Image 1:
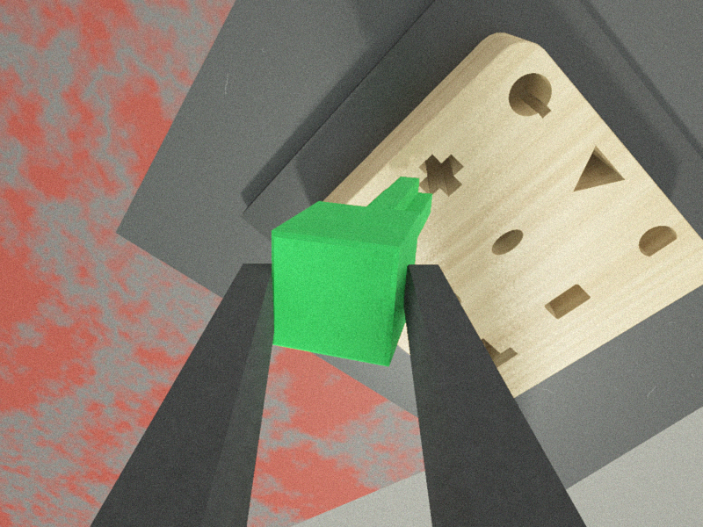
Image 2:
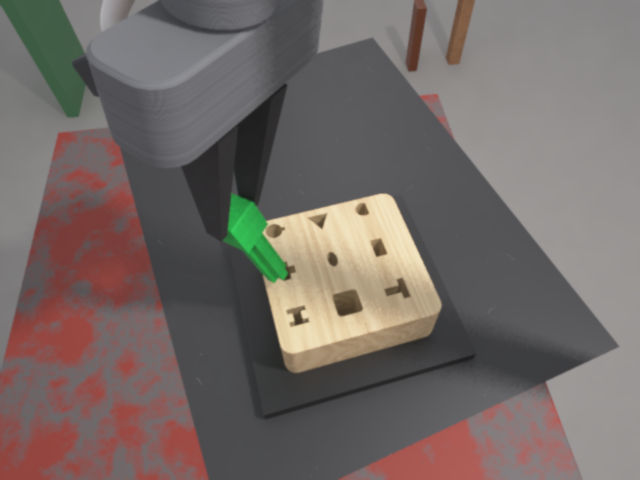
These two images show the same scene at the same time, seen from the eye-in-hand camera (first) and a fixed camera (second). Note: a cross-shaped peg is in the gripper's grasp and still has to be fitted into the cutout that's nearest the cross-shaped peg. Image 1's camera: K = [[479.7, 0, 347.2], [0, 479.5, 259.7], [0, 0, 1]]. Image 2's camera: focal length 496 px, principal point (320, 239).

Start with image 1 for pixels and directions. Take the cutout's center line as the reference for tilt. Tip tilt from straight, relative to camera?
11° away from the camera.
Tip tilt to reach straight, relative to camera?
11° toward the camera.
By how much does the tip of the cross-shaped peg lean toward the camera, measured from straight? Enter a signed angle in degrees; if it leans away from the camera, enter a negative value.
-11°
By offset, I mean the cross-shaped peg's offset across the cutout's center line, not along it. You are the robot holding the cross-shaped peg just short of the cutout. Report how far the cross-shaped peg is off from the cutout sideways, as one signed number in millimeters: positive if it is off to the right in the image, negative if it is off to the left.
-15 mm
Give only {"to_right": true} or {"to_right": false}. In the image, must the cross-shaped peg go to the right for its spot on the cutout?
{"to_right": true}
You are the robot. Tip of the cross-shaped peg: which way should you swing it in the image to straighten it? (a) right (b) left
b
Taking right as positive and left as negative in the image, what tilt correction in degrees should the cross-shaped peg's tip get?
-8°
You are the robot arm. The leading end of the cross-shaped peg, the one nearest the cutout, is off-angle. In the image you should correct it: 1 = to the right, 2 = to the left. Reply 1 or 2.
2
